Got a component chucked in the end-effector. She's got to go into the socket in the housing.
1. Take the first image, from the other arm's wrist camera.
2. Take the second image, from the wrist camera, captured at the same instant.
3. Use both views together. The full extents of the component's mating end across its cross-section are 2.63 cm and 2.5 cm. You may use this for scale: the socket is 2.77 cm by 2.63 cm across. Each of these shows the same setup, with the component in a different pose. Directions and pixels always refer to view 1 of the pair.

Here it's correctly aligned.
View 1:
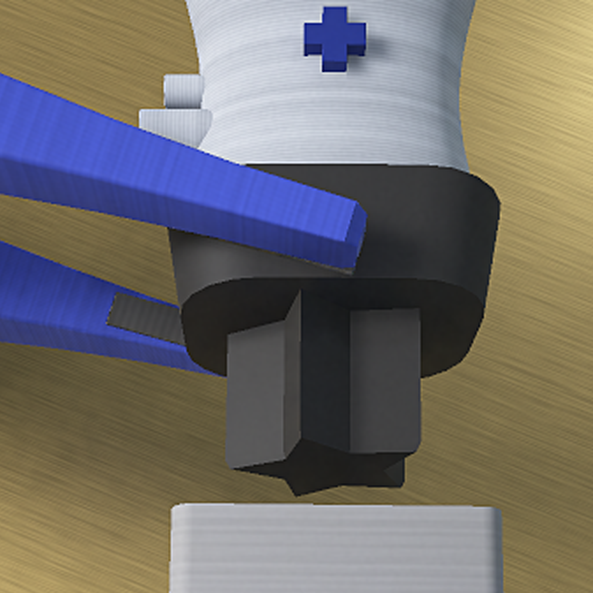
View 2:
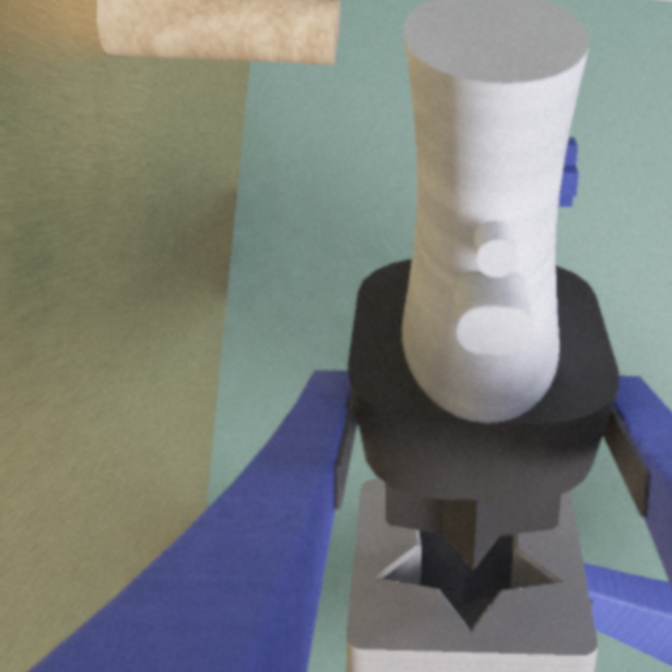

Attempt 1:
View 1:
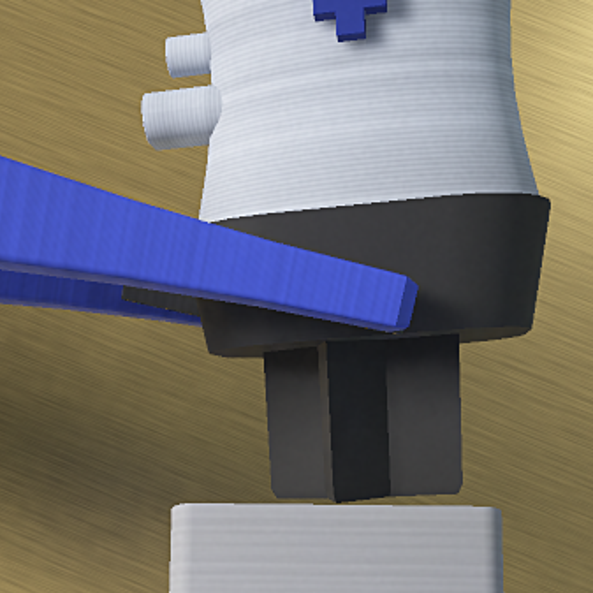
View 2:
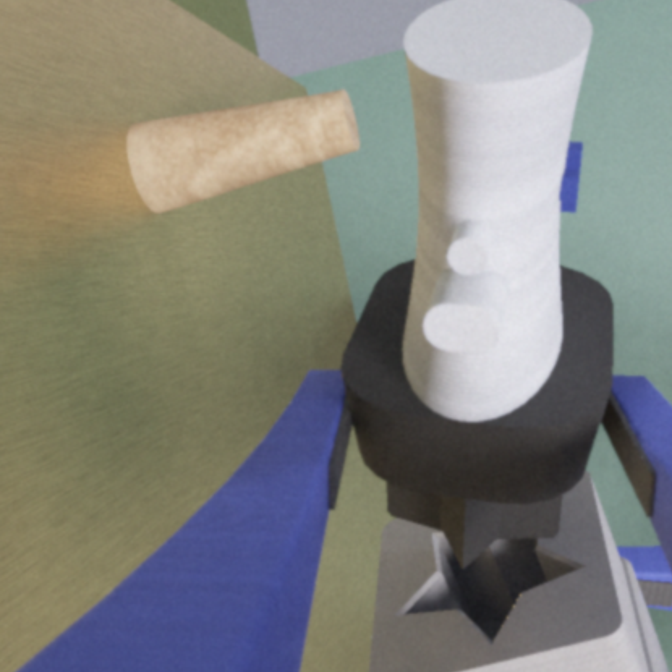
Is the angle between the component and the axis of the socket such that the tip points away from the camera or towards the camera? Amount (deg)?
21.4 degrees away
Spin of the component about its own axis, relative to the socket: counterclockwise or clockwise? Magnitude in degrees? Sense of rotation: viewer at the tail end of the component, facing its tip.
9.3 degrees clockwise
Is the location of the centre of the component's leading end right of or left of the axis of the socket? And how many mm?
6.2 mm right

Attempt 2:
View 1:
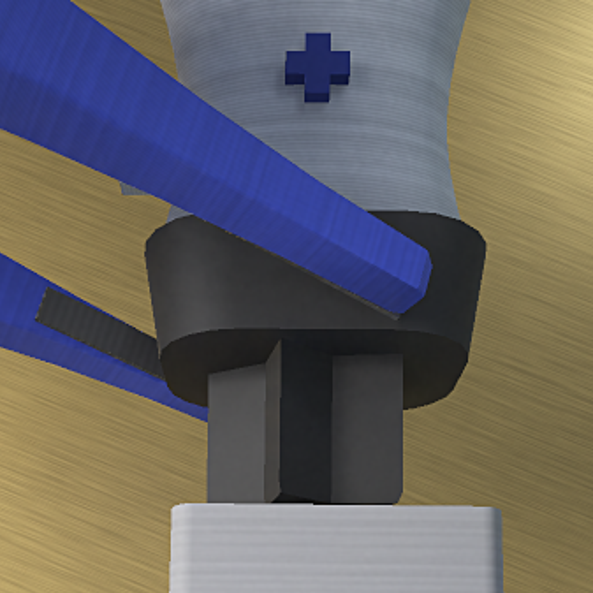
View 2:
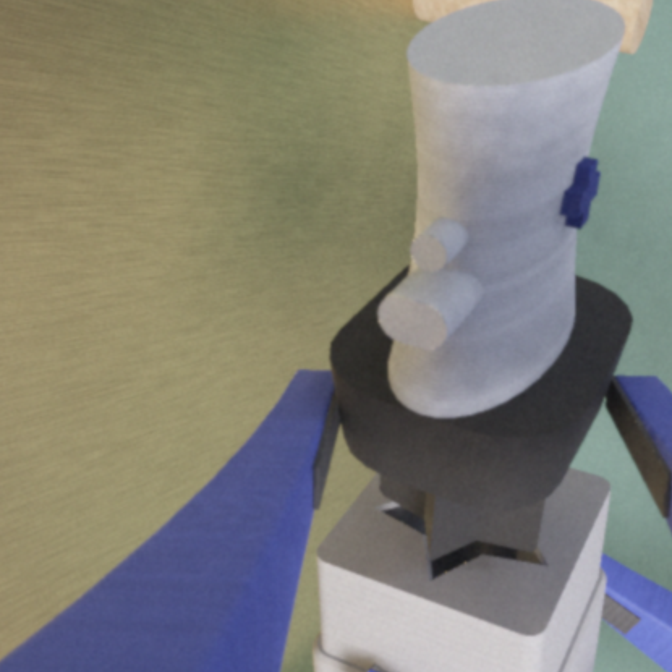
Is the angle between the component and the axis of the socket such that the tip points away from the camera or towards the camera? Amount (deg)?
3.4 degrees away
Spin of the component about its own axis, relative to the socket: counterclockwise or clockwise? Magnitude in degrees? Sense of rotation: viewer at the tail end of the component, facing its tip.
0.1 degrees clockwise
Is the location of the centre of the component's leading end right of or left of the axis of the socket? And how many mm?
2.4 mm left
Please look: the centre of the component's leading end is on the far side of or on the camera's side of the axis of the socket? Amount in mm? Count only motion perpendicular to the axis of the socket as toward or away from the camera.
0.2 mm to the camera's side

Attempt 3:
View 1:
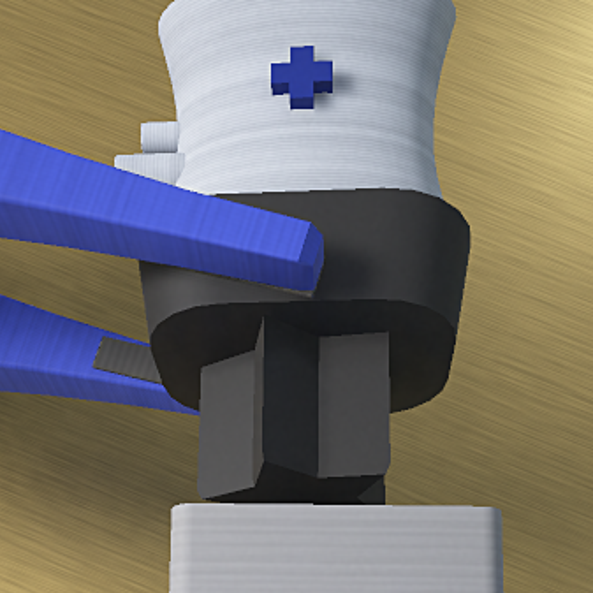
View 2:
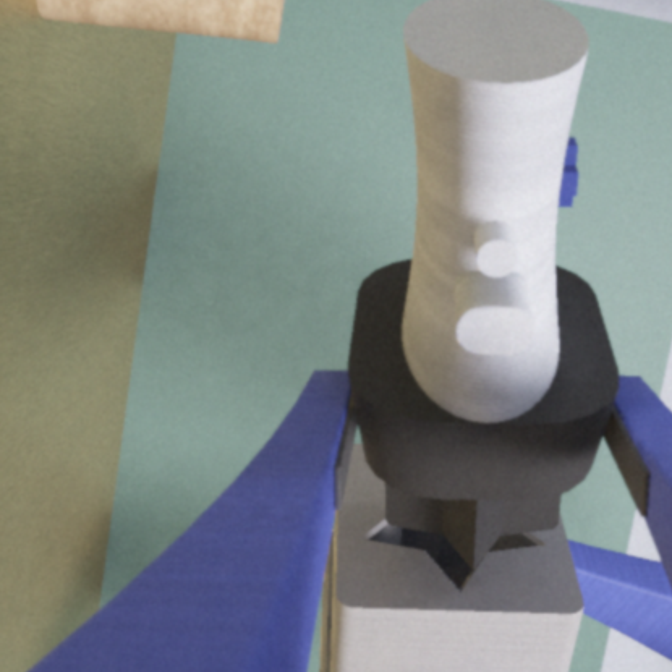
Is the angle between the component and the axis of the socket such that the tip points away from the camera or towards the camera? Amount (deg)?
4.5 degrees towards
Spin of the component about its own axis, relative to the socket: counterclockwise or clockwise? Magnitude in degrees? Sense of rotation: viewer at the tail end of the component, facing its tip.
4.0 degrees clockwise
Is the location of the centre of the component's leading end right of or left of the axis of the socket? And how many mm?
3.5 mm left
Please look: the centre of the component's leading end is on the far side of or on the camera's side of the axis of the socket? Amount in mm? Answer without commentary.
2.2 mm to the camera's side

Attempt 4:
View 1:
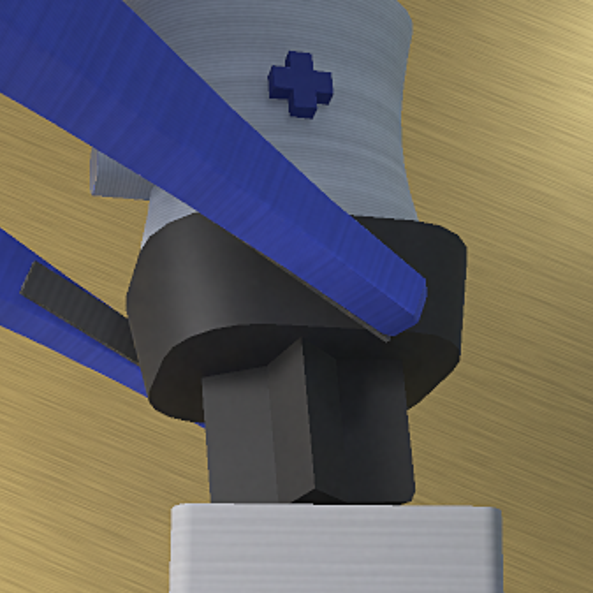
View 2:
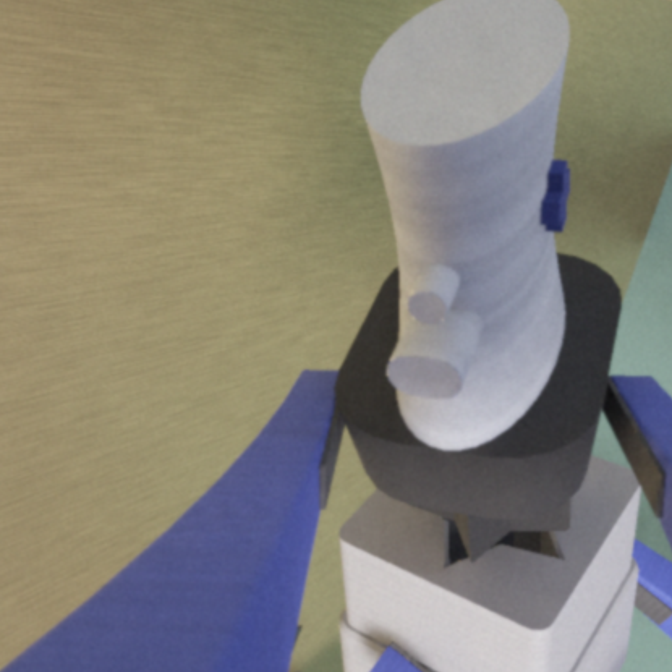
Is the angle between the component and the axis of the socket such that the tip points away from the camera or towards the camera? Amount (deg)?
0.0 degrees
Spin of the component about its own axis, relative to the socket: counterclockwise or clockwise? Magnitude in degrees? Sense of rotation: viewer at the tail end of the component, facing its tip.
16.2 degrees counterclockwise
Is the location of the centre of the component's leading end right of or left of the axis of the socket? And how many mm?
2.0 mm left
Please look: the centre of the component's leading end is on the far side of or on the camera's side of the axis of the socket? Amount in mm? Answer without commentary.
0.7 mm to the camera's side
